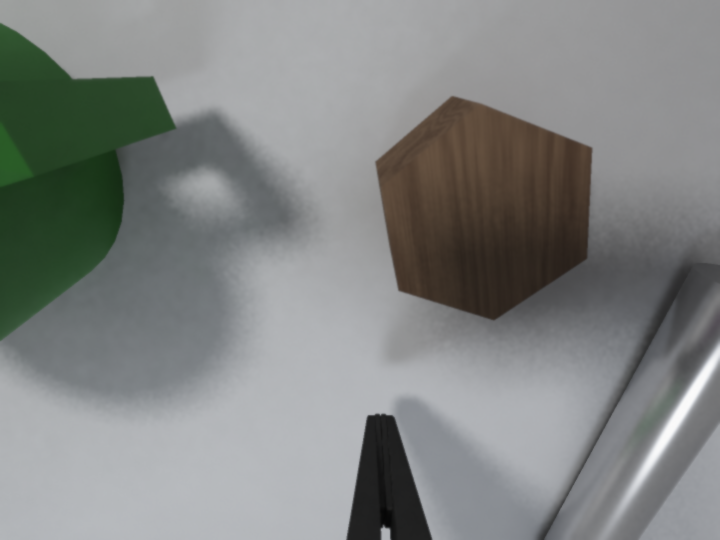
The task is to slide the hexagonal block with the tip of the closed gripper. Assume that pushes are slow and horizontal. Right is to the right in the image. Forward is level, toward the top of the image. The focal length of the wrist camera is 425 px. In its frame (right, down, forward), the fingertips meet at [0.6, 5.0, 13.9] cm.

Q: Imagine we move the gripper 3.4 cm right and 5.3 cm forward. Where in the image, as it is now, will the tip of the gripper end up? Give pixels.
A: [507, 276]

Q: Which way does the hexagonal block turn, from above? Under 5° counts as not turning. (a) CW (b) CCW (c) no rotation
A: b

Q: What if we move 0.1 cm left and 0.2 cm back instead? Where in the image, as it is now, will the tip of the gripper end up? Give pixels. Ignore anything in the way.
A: [377, 427]

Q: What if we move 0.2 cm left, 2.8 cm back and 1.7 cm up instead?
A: [375, 528]
